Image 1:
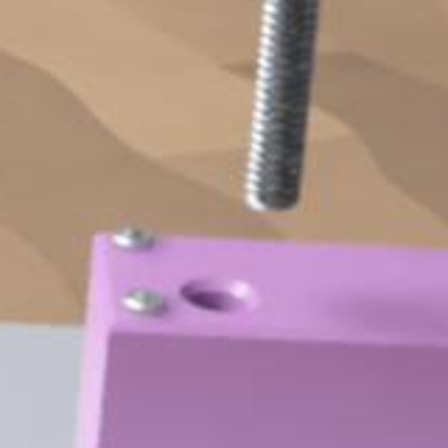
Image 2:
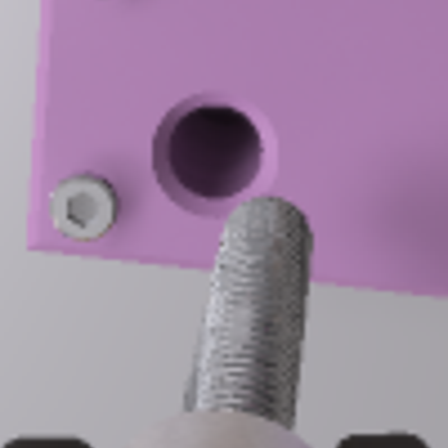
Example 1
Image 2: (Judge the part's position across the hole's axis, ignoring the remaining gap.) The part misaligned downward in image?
Yes

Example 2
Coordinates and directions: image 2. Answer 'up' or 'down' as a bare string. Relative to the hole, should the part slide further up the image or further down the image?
up

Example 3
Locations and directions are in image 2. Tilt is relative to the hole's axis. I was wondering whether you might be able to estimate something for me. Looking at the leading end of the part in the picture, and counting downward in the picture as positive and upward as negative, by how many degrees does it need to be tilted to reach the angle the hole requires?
+5.1°

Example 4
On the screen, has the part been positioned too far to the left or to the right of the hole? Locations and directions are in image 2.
It has been positioned too far to the right.

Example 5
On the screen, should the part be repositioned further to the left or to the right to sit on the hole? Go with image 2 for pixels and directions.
It should be repositioned further to the left.

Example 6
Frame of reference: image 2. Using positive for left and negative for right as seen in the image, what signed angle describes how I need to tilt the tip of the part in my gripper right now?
2.9°
